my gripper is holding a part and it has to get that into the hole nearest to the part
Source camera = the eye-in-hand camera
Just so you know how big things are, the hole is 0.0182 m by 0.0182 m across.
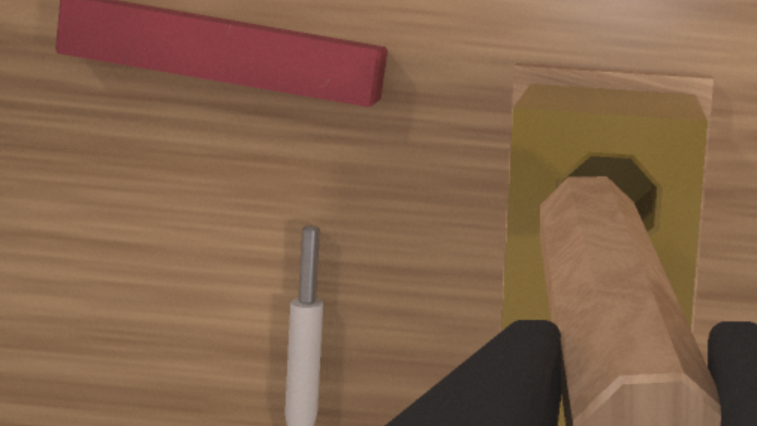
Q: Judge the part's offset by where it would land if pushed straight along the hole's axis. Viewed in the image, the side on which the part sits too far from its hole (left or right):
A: Left
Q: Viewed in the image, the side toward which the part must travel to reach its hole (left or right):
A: Right
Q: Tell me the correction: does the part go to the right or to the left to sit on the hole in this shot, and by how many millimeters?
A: To the right, 3.5 millimeters
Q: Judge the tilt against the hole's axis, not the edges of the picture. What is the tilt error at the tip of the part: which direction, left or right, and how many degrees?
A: Left, 7°
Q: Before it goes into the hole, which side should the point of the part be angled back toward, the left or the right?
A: It should be angled back toward the right.
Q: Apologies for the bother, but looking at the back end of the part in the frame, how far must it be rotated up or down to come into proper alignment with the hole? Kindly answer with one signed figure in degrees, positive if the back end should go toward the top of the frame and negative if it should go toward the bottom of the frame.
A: +3°
